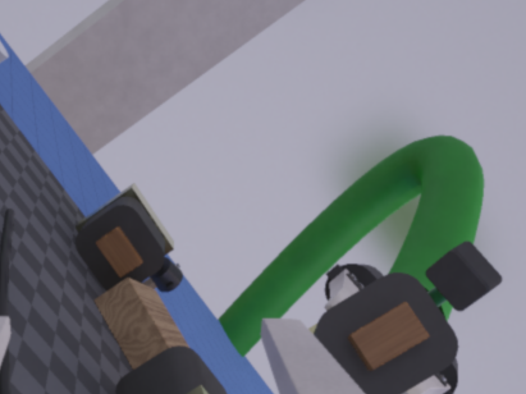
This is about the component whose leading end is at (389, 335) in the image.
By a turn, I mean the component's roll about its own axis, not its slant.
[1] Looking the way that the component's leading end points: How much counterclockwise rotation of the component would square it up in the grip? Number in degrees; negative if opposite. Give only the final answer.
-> -8
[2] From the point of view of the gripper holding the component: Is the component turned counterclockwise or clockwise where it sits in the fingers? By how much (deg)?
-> Counterclockwise, 8°
